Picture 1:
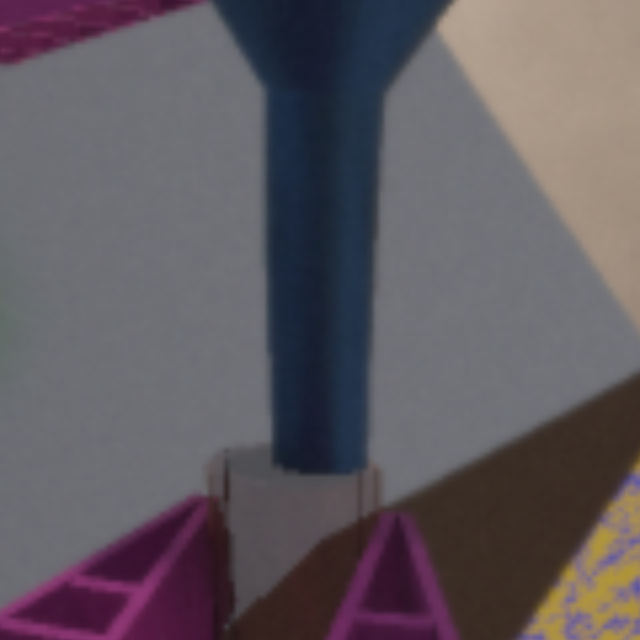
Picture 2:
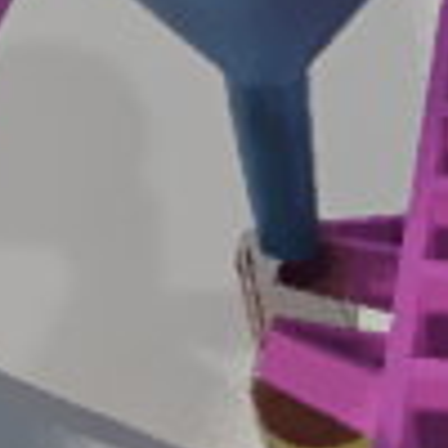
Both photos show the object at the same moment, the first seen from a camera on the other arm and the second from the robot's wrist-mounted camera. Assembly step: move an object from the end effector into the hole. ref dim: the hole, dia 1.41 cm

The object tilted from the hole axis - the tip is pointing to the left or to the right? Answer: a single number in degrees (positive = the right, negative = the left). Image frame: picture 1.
0
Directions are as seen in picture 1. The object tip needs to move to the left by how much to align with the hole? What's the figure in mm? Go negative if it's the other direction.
3
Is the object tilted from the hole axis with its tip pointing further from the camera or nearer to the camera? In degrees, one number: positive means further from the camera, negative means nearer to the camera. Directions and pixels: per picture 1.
0
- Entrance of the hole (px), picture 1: (292, 463)
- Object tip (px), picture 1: (320, 462)
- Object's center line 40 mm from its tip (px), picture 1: (326, 66)
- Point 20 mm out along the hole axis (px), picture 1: (291, 268)
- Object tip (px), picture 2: (289, 240)
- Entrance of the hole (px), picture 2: (292, 253)
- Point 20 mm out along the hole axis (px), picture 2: (279, 164)
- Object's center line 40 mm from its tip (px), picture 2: (263, 45)
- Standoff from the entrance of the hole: 0 mm
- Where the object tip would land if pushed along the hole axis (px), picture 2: (289, 241)
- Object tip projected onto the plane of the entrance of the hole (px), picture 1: (320, 463)
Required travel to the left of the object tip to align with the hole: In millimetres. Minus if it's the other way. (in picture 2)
0
